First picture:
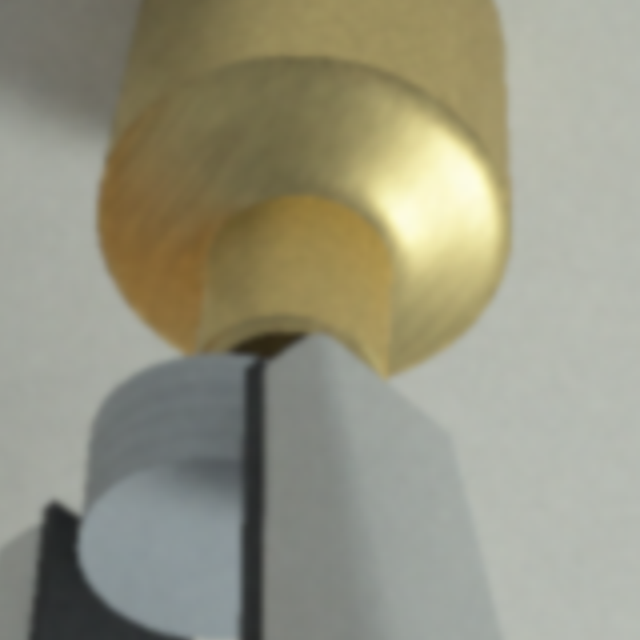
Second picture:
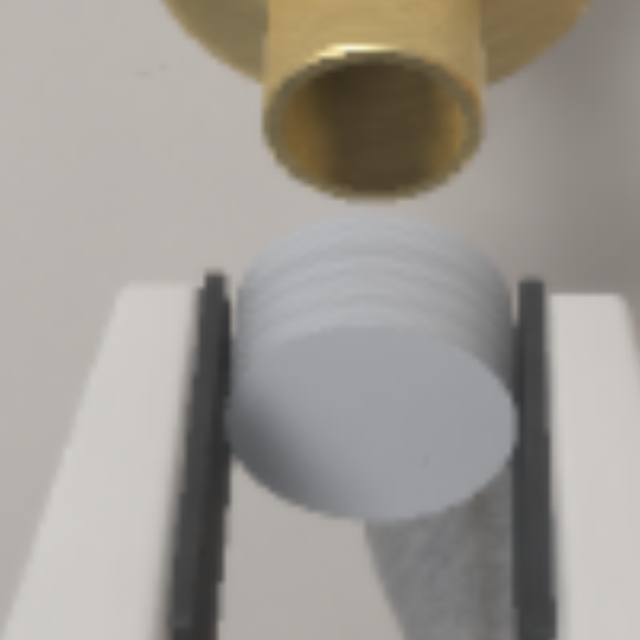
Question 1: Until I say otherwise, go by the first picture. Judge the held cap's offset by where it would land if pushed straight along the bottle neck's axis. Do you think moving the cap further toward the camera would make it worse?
Yes
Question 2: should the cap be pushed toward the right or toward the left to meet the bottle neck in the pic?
toward the right
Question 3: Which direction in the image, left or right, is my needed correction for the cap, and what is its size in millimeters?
Right, 5.4 mm
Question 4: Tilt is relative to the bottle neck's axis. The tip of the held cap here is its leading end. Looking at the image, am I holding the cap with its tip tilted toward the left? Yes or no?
Yes
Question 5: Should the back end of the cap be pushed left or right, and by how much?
Left, 4°
